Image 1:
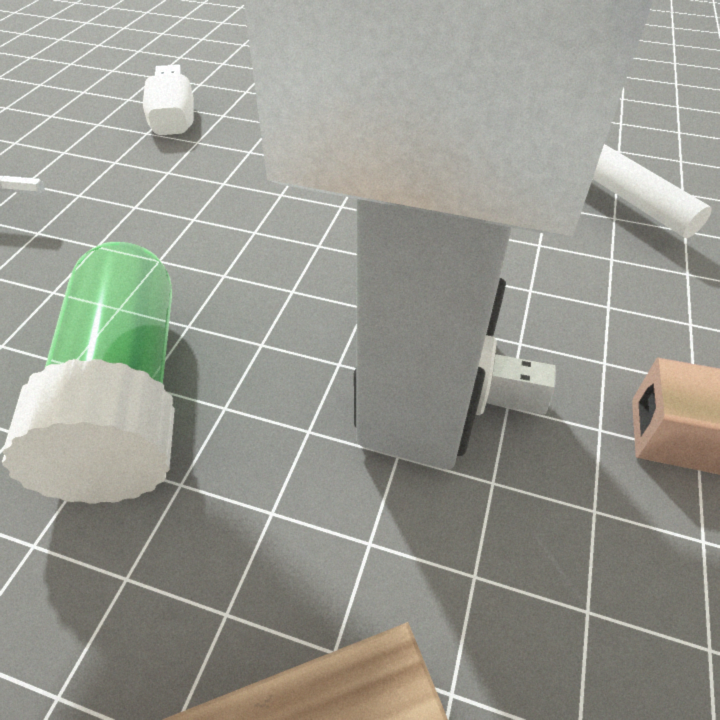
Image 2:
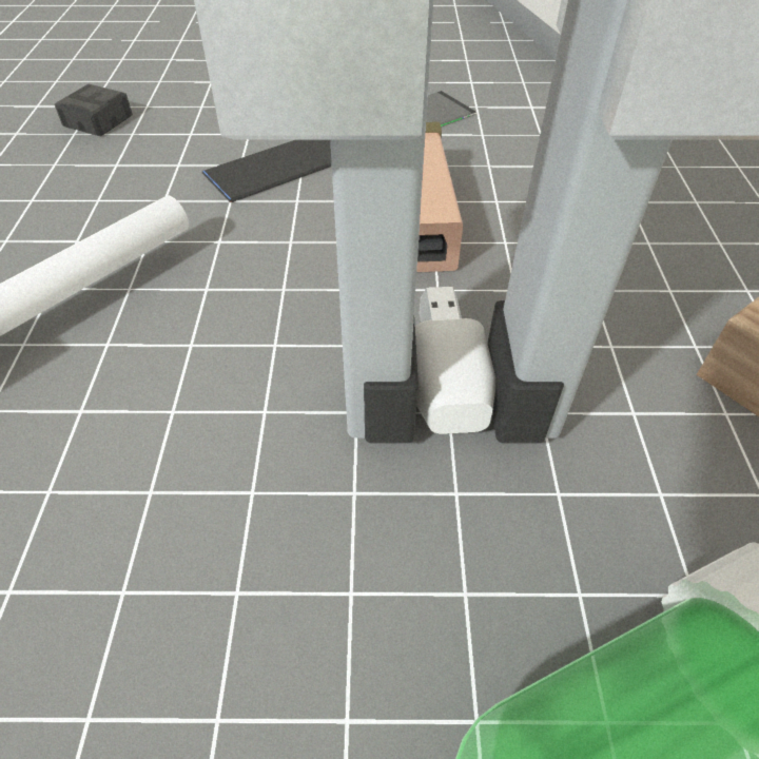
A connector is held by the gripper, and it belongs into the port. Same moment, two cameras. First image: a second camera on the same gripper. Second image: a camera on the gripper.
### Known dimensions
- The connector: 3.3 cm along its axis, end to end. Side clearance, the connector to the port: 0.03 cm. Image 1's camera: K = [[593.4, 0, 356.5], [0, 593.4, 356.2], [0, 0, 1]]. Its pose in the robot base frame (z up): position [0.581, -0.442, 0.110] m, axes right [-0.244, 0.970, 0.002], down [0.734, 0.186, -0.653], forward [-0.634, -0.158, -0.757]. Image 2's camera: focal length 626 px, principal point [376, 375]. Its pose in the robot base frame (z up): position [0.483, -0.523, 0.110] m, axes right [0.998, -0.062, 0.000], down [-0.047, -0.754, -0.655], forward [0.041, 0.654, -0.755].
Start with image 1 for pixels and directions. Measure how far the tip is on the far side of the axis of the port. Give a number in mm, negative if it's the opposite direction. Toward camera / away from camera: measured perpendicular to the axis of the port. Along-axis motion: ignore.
0.0
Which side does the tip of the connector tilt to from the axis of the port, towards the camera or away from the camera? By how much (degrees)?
0°
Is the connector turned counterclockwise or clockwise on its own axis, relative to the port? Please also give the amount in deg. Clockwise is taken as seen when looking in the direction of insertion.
0°
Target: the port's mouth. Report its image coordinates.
[647, 407]
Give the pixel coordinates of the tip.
[551, 388]
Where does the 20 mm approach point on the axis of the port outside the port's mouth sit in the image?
[540, 387]
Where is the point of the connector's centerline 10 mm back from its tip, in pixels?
[499, 378]
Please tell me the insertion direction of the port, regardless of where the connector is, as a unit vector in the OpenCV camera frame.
[0.97, 0.19, -0.16]
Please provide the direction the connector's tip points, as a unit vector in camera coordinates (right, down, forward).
[0.97, 0.19, -0.16]
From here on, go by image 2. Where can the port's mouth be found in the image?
[429, 248]
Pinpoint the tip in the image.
[438, 299]
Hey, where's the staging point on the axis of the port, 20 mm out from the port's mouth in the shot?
[440, 305]
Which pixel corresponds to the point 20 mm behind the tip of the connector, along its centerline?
[451, 367]
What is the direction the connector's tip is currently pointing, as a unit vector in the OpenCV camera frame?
[-0.06, -0.75, 0.65]
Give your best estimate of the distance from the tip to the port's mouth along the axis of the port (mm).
18.0
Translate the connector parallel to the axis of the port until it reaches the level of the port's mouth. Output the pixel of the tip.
[428, 247]
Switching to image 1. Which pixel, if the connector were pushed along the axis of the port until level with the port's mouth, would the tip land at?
[647, 406]
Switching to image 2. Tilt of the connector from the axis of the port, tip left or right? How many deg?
0°
